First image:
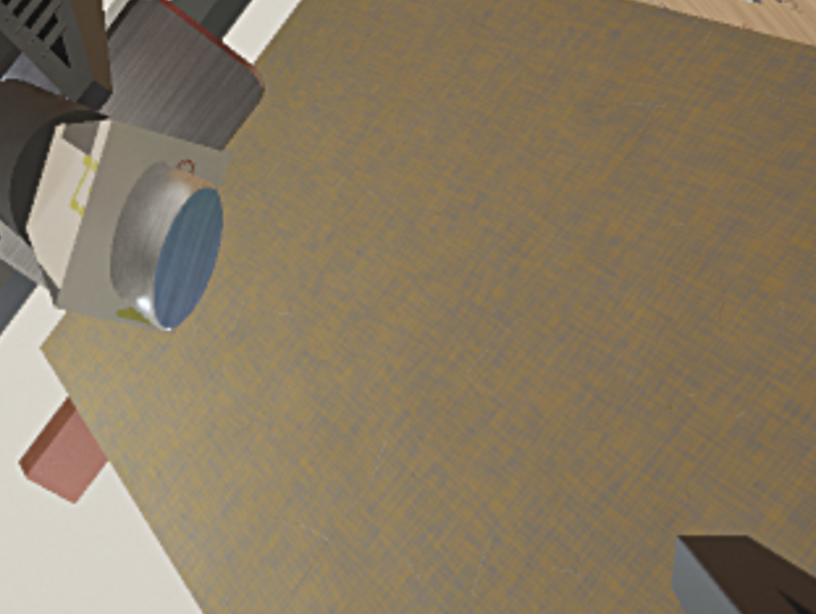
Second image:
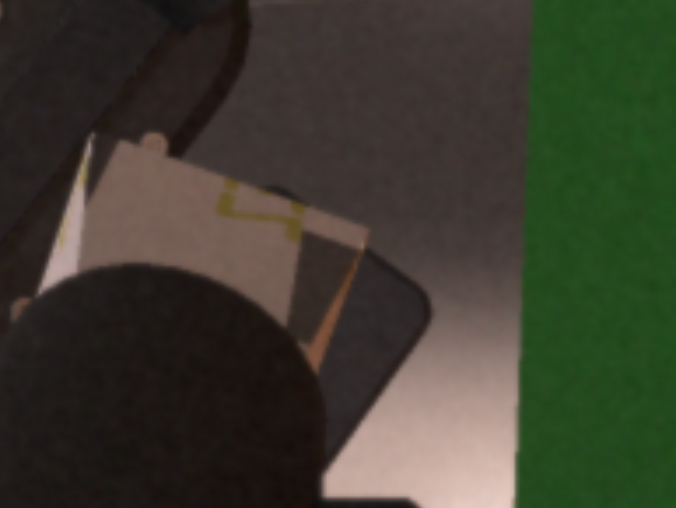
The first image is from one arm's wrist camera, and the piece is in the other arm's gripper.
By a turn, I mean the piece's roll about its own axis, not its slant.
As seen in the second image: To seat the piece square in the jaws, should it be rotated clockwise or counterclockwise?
counterclockwise
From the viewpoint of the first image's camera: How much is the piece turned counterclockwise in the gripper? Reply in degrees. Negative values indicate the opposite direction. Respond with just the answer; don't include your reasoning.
19
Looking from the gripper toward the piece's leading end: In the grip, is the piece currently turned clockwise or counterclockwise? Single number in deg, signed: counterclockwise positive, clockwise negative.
-19
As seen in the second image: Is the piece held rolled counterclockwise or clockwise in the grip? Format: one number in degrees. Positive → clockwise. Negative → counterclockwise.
19
